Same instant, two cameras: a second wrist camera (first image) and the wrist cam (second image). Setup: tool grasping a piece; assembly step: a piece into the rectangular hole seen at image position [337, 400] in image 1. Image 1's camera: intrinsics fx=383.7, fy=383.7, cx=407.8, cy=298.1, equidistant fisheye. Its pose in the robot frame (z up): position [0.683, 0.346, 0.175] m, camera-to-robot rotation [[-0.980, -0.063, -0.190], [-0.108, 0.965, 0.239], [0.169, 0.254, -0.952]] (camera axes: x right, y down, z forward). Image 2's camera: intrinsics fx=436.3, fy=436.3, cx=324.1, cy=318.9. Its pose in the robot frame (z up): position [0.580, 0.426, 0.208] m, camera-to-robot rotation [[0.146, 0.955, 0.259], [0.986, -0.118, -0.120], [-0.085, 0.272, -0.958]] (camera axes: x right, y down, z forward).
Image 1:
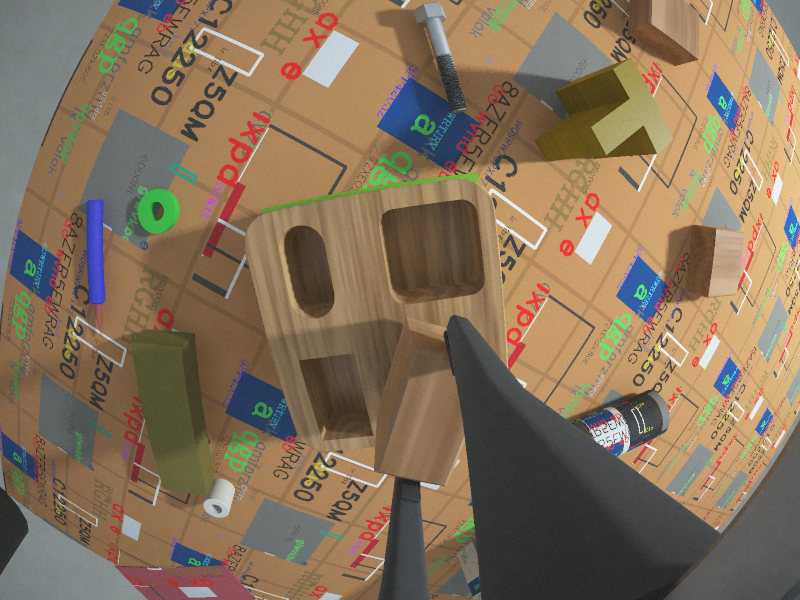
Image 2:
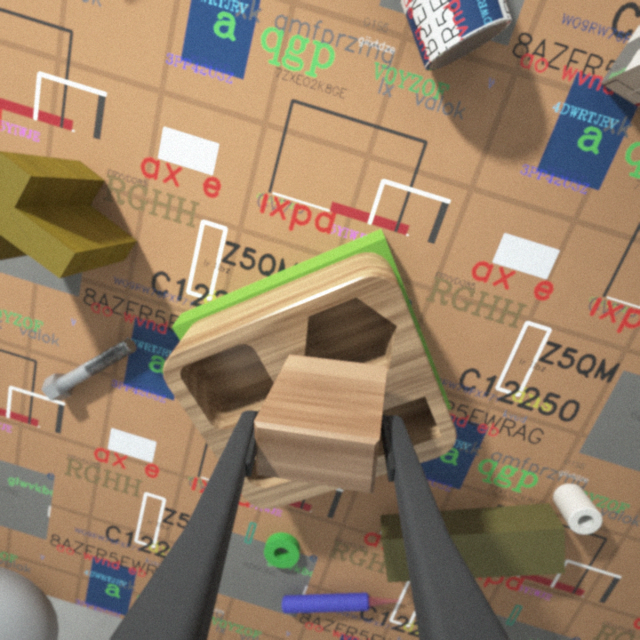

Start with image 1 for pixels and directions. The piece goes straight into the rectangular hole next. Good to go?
Not yet. Tilt the piece's rear end 9° away from the camera, pivoting on its leading end. Twist it 26° counterclockwise, as seen from its rear end. Move the piece 3.06 cm left and 1.98 cm away from the camera. Then guide it straight in.
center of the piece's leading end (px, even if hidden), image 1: [418, 372]
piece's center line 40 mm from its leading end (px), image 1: [429, 416]
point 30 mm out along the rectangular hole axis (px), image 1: [324, 444]
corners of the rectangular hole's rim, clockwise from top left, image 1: [298, 360], [354, 353], [373, 435], [322, 440]
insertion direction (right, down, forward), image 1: [-0.02, -0.28, 0.96]
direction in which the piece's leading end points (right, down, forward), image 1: [-0.05, -0.13, 0.99]
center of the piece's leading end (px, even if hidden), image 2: [336, 382]
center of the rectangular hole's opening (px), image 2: [390, 431]
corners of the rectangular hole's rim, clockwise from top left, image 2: [338, 426], [425, 396], [441, 436], [357, 463]
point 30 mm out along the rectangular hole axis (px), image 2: [399, 482]
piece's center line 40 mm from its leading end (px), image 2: [317, 448]
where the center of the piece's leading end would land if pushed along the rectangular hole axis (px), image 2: [336, 376]
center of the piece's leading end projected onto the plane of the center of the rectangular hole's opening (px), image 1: [418, 366]
